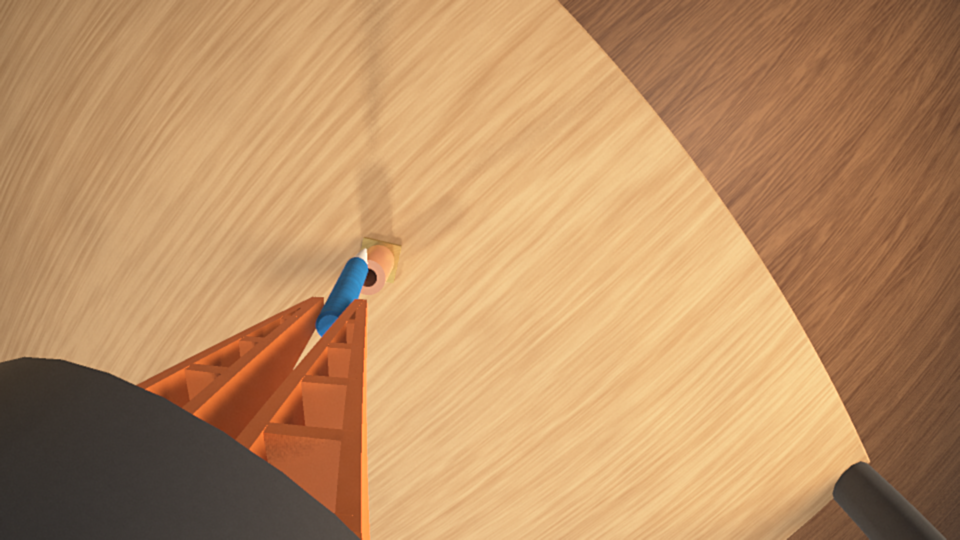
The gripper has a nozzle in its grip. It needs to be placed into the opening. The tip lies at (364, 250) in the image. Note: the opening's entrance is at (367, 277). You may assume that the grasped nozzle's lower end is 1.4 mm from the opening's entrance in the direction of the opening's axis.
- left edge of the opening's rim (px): (357, 277)
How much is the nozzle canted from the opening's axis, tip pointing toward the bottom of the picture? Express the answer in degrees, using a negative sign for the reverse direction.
-1
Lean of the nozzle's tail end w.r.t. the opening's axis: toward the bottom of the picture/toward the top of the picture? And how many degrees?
down, 1°
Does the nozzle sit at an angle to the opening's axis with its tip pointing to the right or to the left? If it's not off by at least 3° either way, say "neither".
left
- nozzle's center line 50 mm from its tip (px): (351, 279)
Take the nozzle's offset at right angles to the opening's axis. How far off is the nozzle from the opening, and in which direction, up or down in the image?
14 mm up
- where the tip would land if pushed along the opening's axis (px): (365, 249)
